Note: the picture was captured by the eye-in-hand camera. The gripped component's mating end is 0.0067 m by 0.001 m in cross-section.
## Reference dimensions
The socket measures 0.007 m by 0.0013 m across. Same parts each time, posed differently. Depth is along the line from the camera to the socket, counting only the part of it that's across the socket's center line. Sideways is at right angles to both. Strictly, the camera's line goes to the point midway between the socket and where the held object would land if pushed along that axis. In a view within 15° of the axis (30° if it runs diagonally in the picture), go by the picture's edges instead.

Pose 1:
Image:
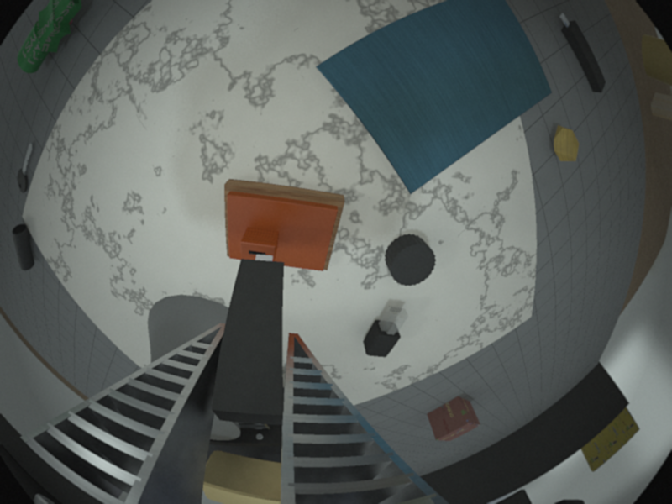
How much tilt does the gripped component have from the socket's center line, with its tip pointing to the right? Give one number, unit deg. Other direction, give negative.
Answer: -4
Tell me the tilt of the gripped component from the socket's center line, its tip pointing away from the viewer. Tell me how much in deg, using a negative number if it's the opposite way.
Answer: 3
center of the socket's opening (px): (257,253)

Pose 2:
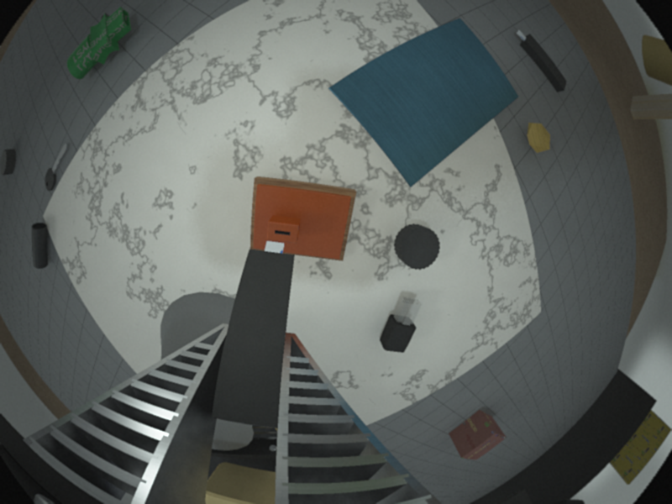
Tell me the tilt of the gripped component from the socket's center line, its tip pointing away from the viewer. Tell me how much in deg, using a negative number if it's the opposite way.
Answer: -21
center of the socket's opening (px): (282,232)

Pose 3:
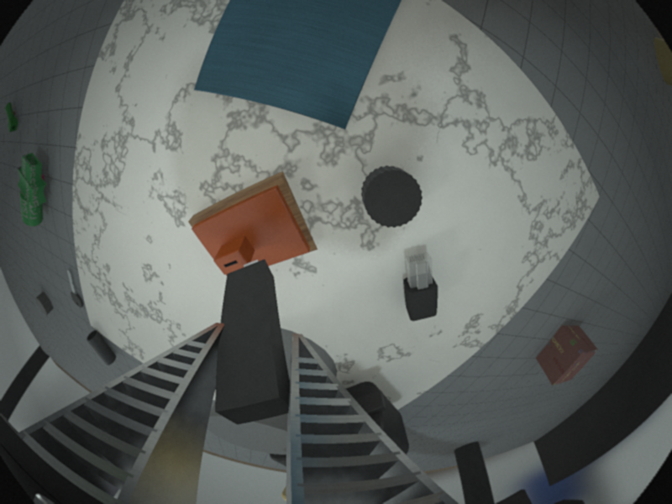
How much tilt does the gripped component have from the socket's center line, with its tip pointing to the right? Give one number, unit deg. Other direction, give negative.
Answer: -8
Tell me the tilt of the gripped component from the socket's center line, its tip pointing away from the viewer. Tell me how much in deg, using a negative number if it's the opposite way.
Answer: 11
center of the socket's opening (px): (230,263)

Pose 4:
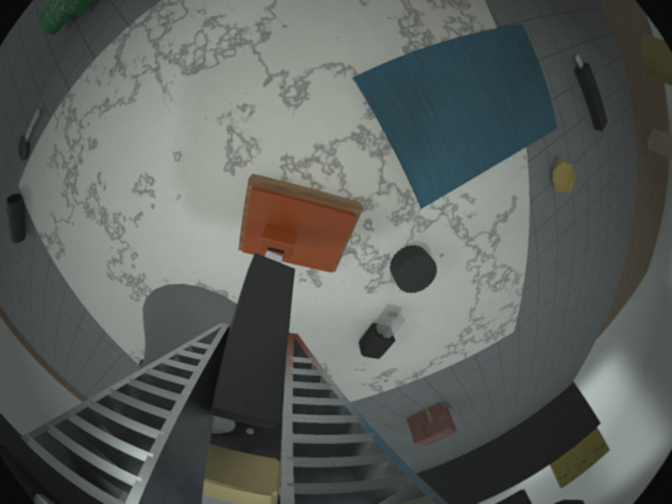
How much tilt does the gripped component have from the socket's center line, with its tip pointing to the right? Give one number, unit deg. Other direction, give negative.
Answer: 0
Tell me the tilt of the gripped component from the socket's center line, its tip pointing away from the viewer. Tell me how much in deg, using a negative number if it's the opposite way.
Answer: 0
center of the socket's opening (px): (275,250)

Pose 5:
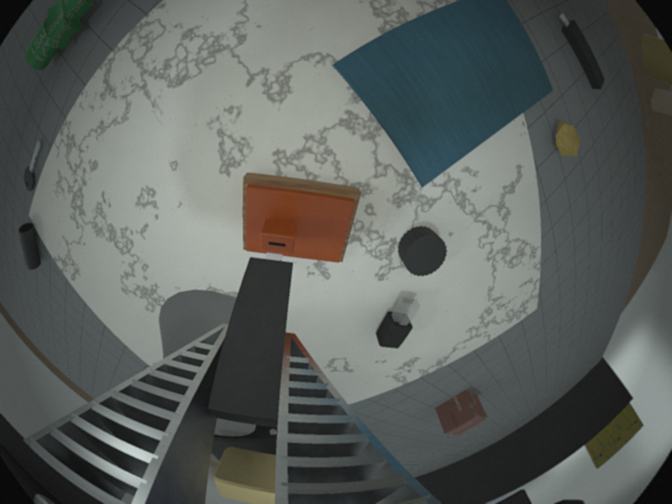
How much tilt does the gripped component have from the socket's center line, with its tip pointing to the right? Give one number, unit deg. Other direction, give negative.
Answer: 0
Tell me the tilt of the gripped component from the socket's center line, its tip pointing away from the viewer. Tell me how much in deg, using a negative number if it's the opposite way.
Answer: 0
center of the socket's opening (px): (276,244)

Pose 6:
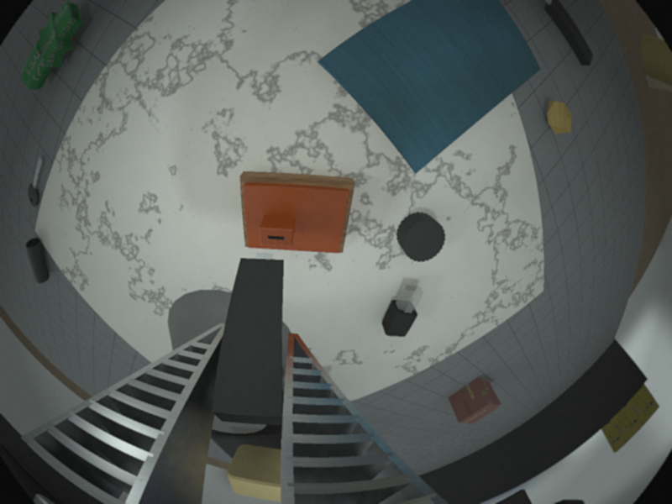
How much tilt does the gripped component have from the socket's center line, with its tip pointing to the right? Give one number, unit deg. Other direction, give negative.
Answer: -4
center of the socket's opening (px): (276,237)

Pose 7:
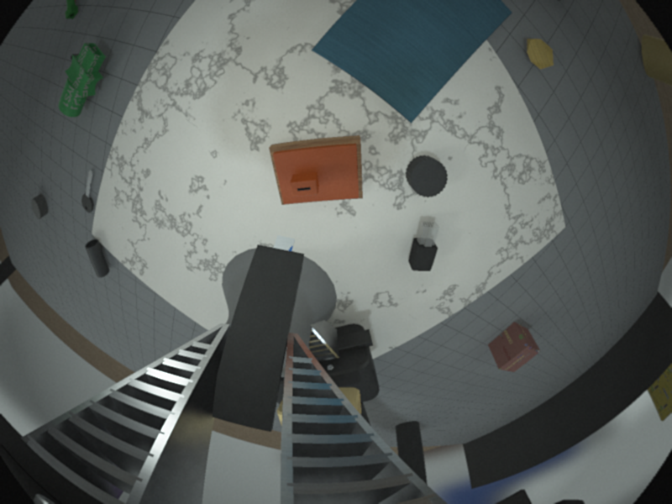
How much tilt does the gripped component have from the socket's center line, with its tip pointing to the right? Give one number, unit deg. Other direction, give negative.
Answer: 3
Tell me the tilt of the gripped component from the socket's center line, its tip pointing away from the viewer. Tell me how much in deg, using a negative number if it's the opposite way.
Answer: -11
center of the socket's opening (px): (303,189)

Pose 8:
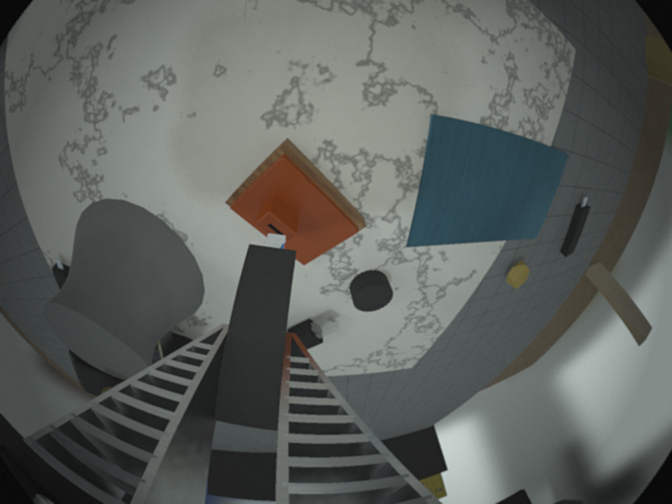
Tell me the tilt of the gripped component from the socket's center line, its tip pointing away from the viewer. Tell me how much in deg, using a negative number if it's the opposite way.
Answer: -10
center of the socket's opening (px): (275,229)
